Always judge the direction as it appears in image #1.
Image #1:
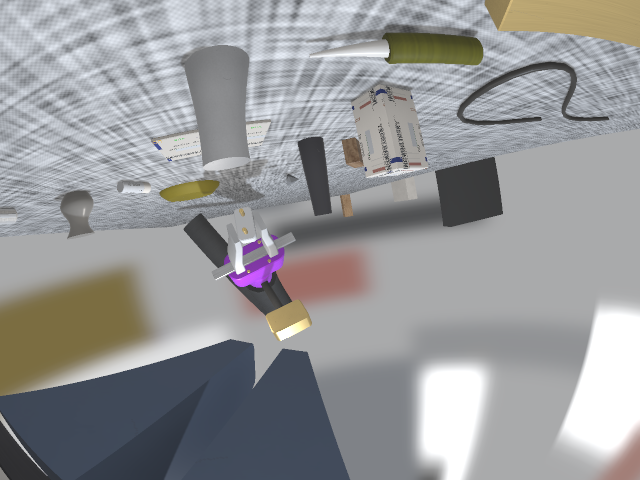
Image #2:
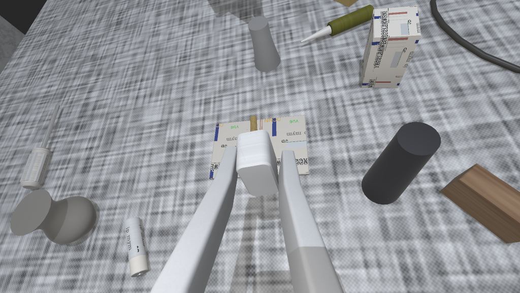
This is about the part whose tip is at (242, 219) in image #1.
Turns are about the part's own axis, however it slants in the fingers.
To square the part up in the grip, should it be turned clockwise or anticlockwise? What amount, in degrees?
anticlockwise, 16°

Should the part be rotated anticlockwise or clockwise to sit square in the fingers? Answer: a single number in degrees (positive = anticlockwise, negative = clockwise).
16
